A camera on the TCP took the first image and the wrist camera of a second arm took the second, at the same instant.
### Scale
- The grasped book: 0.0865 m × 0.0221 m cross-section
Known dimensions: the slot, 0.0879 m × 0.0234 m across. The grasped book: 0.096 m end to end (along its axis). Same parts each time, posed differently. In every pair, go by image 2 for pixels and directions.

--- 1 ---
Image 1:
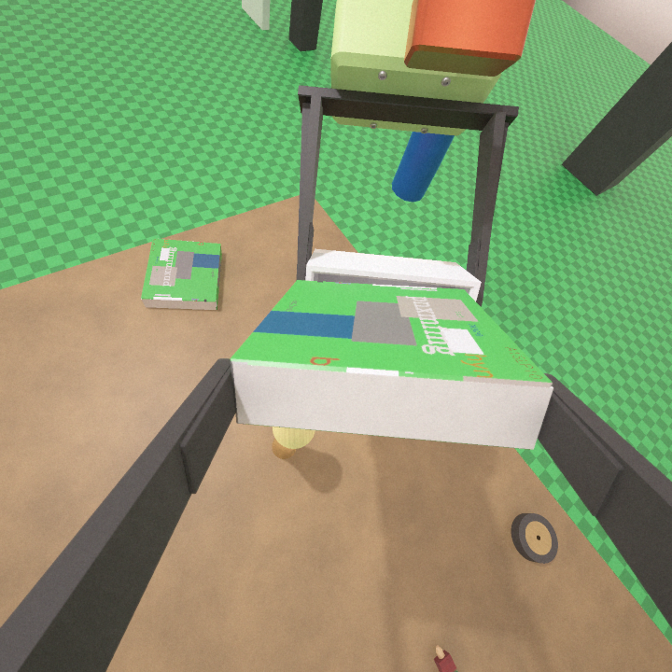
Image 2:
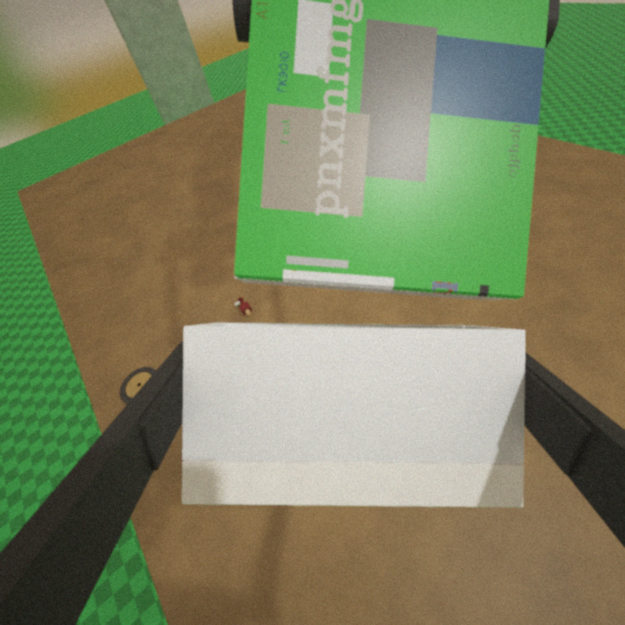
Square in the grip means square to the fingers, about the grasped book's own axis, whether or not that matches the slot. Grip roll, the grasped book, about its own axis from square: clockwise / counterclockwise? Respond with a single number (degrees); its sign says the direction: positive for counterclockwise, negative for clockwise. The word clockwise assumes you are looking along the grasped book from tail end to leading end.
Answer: 0.0
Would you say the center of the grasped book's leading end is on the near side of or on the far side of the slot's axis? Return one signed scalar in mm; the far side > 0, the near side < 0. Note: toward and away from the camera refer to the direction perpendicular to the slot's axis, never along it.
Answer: 0
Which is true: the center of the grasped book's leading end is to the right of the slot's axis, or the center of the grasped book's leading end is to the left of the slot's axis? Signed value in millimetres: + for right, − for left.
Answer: 8
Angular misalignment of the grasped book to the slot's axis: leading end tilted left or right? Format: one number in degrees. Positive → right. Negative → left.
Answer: -3.6
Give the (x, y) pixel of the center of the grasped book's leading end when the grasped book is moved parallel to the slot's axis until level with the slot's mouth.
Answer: (373, 326)

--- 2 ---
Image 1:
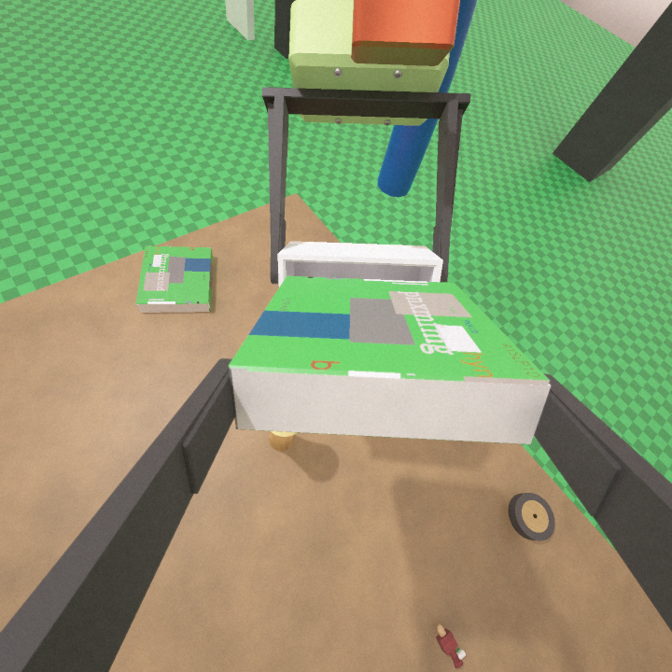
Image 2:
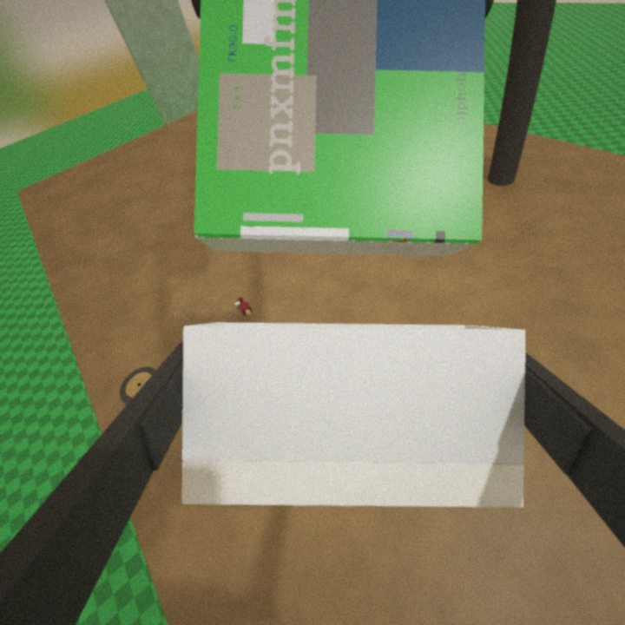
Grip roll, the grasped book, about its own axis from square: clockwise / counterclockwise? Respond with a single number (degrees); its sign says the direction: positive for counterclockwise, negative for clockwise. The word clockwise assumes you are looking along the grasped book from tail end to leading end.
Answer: 0.0
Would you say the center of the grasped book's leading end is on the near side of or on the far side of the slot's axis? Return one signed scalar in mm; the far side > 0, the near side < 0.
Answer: 0
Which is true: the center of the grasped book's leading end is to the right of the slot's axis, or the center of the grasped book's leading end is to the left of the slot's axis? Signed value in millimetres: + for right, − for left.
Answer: -5
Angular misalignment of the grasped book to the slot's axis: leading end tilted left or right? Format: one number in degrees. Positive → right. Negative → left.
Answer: -0.6
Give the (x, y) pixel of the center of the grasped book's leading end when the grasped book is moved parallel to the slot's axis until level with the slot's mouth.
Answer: (334, 325)

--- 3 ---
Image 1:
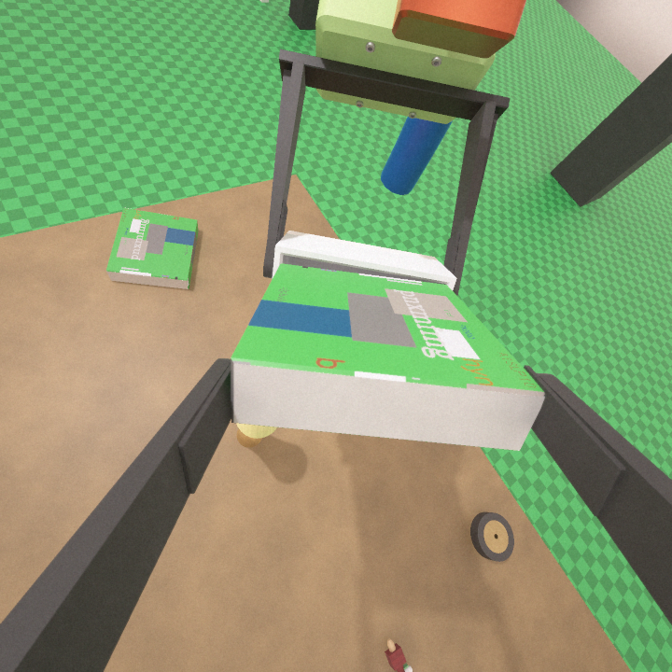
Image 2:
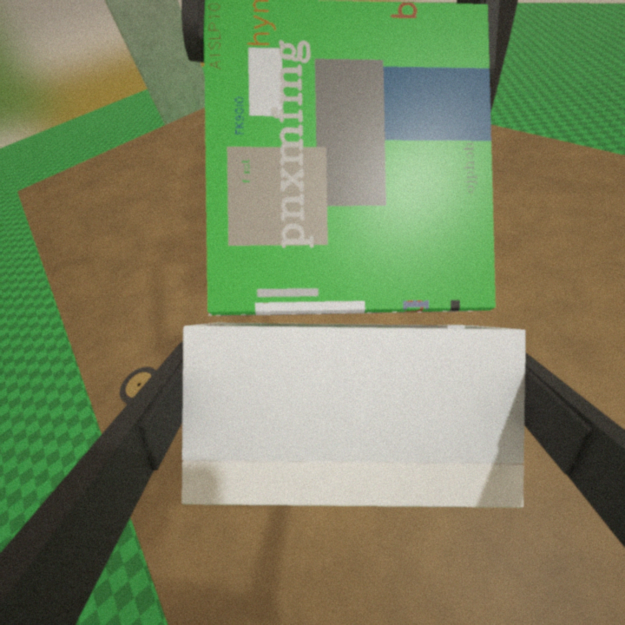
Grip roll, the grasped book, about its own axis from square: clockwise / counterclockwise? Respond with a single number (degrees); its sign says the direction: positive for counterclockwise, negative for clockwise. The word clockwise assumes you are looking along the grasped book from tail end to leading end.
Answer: -5.9
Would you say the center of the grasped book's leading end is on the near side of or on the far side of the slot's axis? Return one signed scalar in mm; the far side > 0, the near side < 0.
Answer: 0
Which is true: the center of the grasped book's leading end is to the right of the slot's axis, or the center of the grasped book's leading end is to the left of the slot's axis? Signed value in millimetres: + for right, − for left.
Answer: 0
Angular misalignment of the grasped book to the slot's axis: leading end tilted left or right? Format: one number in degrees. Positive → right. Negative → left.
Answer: 1.7
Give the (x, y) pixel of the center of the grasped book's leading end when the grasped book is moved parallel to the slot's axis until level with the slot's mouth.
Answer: (348, 325)

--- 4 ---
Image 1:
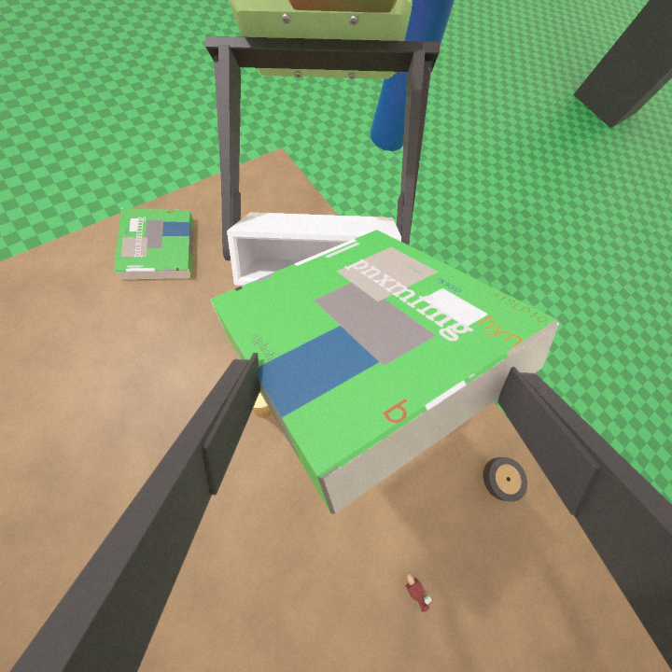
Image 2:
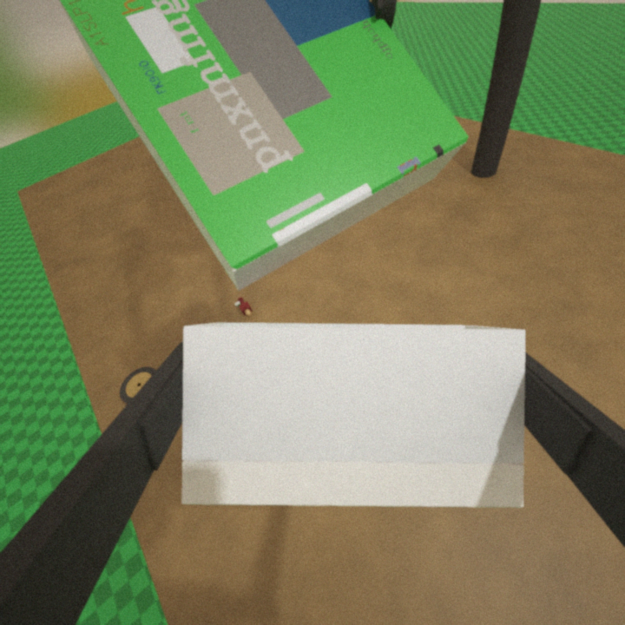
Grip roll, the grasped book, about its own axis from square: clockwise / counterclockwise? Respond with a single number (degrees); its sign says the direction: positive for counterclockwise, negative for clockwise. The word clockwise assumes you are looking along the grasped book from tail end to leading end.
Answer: 10.8
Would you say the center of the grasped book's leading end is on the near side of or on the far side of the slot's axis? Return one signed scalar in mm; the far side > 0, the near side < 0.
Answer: -3
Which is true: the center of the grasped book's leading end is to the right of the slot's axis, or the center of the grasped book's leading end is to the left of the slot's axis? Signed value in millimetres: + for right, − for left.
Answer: 1
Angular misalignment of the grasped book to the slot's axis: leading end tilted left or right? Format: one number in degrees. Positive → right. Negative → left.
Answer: 34.0
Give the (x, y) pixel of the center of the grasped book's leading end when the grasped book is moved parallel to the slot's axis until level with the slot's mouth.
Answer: (352, 326)
